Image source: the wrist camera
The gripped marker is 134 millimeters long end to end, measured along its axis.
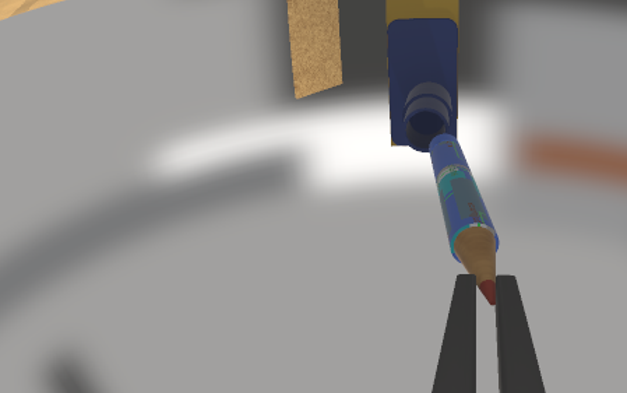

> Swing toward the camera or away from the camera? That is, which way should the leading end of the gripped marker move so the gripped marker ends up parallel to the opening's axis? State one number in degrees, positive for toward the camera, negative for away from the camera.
1.1

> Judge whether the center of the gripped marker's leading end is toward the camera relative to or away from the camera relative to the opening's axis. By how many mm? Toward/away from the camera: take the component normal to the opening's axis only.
Away, 9 mm

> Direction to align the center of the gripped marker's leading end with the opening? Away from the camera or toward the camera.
Toward
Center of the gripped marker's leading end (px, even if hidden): (444, 147)
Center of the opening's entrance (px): (425, 130)
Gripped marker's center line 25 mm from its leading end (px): (449, 164)
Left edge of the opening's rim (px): (405, 129)
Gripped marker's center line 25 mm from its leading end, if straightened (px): (444, 164)
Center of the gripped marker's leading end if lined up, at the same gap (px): (425, 131)
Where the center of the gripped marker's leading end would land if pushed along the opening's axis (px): (444, 147)
